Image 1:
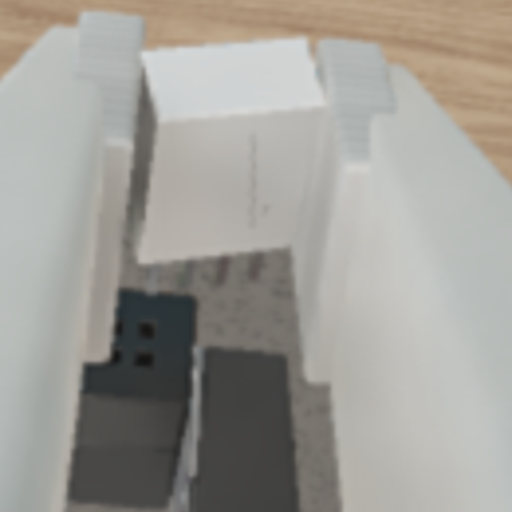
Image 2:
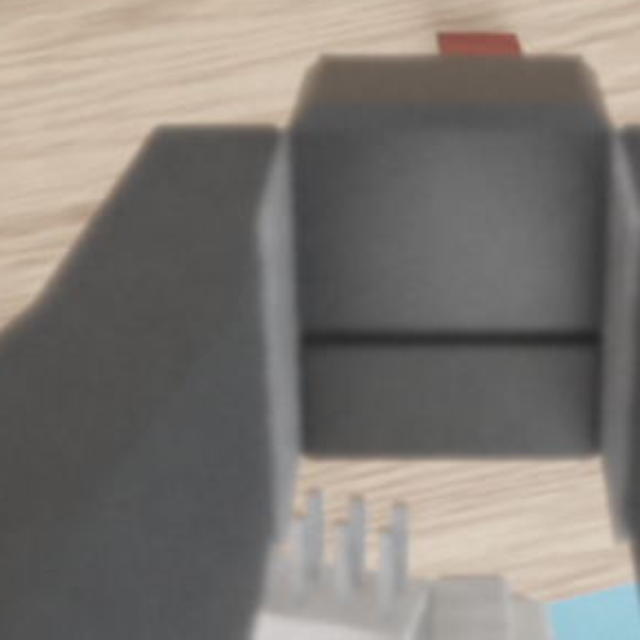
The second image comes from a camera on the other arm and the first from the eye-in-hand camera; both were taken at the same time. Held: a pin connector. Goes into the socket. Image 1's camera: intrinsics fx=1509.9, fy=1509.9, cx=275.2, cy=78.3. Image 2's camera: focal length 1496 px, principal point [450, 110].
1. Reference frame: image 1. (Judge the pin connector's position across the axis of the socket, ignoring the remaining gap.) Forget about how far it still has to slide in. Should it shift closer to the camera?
Yes
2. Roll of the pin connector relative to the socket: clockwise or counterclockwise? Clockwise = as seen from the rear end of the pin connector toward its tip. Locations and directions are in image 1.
Counterclockwise
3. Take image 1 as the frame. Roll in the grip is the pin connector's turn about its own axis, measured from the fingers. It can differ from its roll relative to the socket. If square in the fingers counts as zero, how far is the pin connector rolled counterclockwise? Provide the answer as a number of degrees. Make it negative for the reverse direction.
+15.0
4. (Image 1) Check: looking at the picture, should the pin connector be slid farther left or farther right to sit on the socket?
Farther left
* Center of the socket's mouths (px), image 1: [96, 339]
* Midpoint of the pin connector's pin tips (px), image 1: [198, 268]
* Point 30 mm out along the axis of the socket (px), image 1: [114, 163]
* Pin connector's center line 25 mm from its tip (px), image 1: [227, 111]
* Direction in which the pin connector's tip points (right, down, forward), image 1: [-0.14, 0.65, 0.74]
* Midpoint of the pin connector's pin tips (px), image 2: [327, 506]
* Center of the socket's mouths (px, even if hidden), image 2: [450, 412]
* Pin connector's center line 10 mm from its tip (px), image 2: [330, 615]
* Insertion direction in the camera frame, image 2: [0.00, -0.95, -0.32]
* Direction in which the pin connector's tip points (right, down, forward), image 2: [0.00, -0.95, -0.32]
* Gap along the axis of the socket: 10.1 mm
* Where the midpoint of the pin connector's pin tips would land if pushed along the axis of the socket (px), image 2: [323, 390]
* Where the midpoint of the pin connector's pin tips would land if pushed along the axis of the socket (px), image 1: [188, 321]
